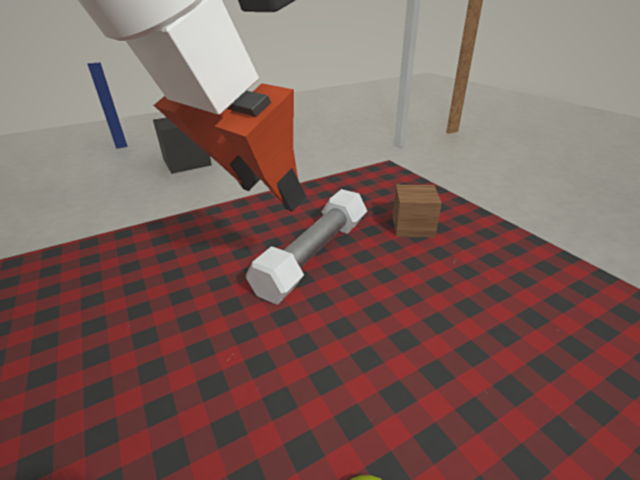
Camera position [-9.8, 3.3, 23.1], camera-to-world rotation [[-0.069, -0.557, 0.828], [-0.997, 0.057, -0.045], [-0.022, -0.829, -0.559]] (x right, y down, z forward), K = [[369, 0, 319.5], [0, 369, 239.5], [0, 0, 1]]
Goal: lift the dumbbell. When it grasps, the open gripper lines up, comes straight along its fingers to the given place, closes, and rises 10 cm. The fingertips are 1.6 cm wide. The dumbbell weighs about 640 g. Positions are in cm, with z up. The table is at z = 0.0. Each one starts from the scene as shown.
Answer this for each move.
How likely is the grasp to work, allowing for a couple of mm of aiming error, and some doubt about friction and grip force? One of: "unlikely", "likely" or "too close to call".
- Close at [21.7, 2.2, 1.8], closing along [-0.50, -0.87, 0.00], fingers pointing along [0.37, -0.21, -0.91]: likely
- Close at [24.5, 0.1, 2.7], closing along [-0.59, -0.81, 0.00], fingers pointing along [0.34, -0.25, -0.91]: too close to call
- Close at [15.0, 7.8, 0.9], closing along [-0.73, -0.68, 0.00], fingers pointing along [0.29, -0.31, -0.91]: unlikely
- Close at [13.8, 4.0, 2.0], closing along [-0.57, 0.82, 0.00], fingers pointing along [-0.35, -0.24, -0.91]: unlikely
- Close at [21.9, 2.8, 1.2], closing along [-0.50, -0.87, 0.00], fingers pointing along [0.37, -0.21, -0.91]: likely
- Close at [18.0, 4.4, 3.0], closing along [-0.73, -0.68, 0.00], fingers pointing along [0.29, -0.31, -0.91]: unlikely
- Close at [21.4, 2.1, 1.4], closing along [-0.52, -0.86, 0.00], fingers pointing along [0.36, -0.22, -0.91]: likely
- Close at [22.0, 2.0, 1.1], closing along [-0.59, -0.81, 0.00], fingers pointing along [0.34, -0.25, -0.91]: likely
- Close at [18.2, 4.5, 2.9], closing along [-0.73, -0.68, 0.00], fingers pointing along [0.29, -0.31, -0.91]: unlikely
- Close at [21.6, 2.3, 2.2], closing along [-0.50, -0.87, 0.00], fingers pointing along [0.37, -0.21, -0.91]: likely
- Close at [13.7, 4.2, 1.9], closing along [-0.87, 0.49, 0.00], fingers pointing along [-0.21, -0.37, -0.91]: unlikely
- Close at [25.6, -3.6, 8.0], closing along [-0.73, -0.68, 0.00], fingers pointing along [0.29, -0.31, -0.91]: unlikely
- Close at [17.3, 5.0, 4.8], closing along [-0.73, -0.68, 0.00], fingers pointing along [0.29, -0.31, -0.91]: unlikely
